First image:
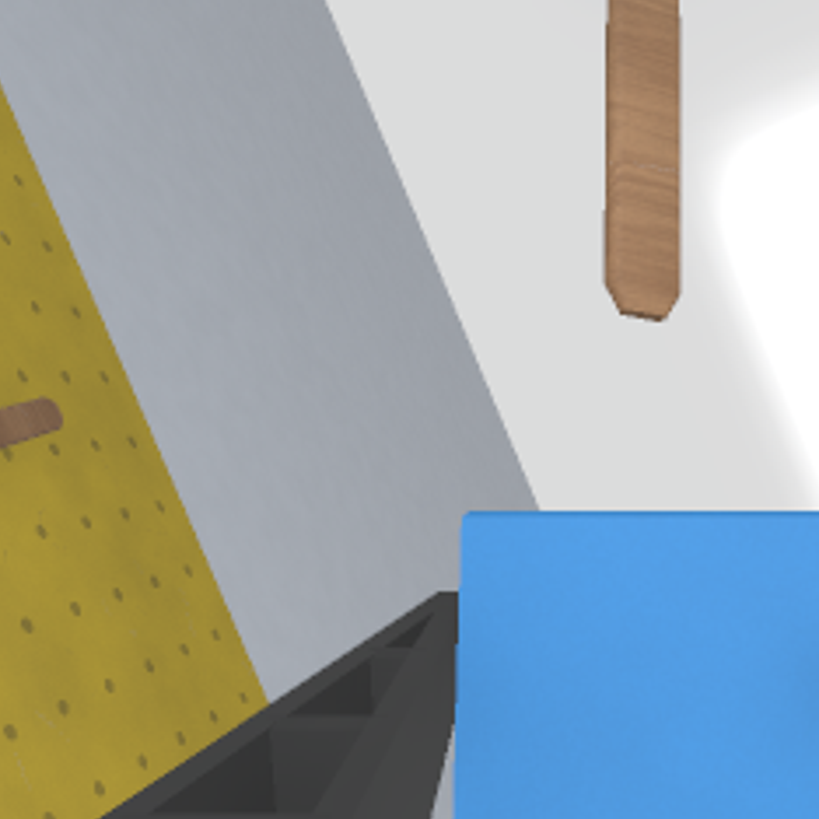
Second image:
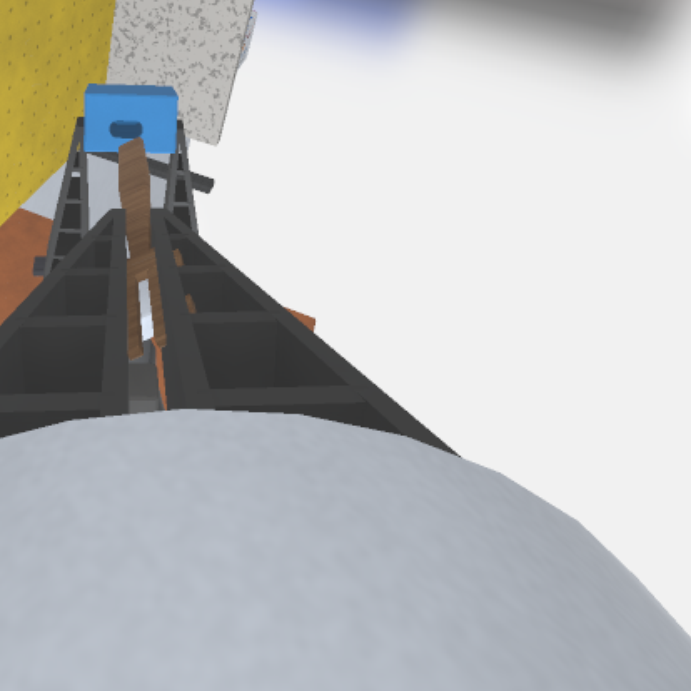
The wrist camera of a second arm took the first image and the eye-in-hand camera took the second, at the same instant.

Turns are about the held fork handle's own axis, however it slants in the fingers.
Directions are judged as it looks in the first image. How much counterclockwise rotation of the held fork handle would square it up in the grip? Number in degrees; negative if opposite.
24

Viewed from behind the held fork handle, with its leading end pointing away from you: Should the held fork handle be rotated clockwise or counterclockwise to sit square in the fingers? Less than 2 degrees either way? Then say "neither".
Clockwise

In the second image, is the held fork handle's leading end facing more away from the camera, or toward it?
Away

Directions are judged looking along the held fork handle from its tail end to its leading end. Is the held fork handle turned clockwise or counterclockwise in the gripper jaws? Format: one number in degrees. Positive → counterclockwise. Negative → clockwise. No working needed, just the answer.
24
